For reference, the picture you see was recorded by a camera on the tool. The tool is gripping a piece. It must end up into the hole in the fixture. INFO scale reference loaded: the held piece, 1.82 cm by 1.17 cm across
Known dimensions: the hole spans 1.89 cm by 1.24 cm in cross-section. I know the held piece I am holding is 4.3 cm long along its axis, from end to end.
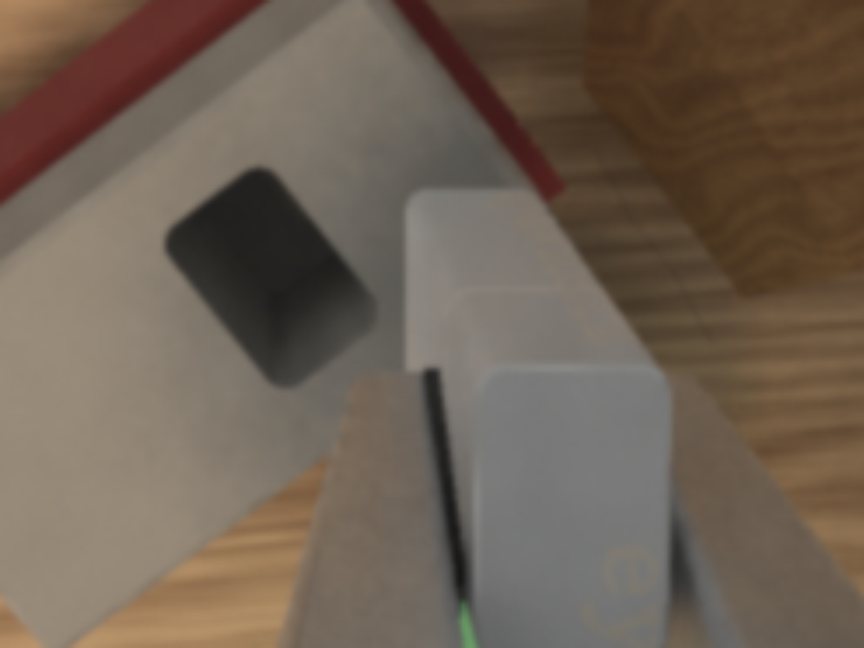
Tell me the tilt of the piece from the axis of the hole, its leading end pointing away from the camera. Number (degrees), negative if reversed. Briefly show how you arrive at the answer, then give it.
If it were straight, the piece would be seen about 23° from end-on
It's seen about 19° from end-on
Its tail end leans 23 - 19 = 4° closer to the camera, so its leading end points farther from the camera
Answer: 4
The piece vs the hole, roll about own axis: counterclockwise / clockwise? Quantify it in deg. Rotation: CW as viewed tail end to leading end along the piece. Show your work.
Across its leading end, its midline runs from [405, 292] to [540, 292]
Matched to the hole, that would run from [419, 332] to [526, 251]
So it's rolled about 38° clockwise
Answer: Clockwise, 38°
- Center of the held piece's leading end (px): [472, 292]
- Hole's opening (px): [272, 278]
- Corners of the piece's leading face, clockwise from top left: [405, 188], [541, 188], [539, 395], [404, 395]
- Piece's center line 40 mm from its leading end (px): [563, 494]
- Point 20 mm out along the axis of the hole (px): [280, 371]
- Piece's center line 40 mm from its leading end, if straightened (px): [575, 530]
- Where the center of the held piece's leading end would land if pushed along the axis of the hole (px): [462, 268]
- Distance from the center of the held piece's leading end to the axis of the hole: 17.3 mm
